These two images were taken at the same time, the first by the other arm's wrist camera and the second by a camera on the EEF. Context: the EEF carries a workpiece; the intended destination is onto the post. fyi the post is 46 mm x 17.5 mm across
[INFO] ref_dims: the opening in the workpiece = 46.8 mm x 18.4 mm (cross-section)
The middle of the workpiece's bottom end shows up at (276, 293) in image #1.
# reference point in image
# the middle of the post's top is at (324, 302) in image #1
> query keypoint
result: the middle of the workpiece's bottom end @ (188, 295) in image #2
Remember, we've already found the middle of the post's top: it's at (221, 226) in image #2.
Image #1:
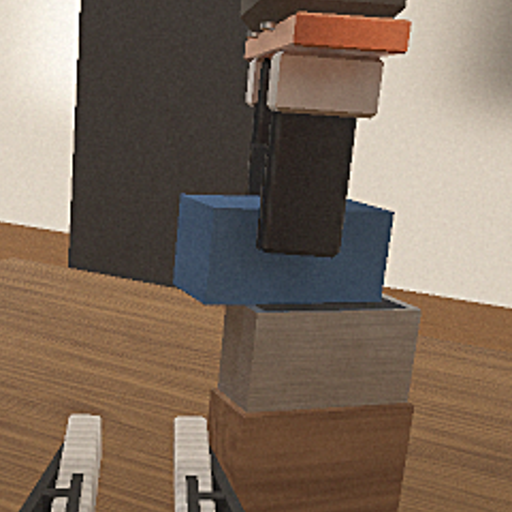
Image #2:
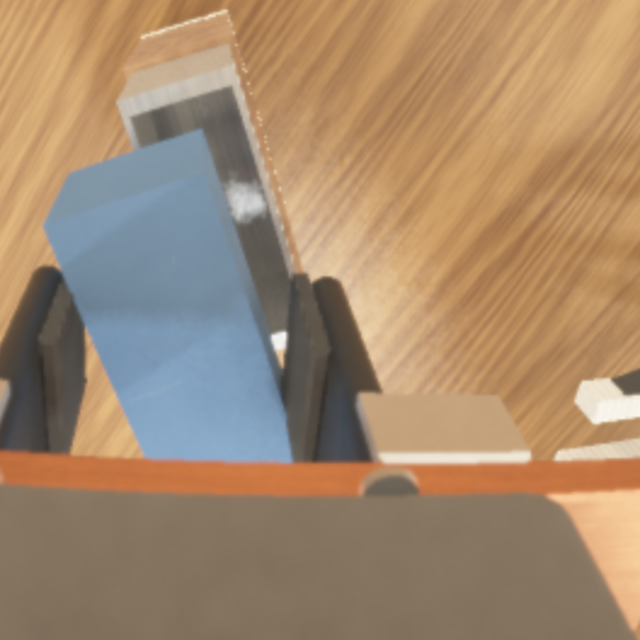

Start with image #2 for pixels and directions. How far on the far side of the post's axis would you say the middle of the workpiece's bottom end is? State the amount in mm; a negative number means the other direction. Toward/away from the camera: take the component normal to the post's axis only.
+11
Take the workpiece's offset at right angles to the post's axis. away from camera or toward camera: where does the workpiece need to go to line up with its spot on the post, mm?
toward camera, 11 mm
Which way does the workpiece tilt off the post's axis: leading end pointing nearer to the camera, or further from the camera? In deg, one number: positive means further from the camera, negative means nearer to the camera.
+0.2
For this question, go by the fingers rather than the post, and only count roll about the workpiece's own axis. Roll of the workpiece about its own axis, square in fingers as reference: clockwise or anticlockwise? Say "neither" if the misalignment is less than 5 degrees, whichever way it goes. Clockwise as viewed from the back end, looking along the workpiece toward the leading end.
Anticlockwise
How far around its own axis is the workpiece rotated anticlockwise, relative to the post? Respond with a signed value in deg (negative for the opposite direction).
+0.6
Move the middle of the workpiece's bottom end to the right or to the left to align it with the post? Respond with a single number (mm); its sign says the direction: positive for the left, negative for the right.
-5
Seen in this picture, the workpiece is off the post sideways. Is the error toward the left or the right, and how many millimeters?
Toward the left, 5 mm
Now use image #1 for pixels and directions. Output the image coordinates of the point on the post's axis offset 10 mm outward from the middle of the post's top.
(329, 263)
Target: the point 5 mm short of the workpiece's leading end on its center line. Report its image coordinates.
(278, 274)
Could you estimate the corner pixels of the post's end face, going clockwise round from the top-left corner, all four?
(226, 295), (382, 293), (421, 309), (257, 312)
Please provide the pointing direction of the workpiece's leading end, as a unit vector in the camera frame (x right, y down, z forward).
[-0.08, 0.96, 0.28]
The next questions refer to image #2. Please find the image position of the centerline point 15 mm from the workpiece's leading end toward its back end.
(188, 340)
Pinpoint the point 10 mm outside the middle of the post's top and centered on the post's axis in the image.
(223, 251)
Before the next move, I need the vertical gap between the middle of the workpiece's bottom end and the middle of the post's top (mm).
0
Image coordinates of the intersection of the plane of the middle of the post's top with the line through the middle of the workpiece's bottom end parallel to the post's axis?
(188, 294)
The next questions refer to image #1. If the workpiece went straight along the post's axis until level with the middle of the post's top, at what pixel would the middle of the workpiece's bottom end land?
(276, 294)
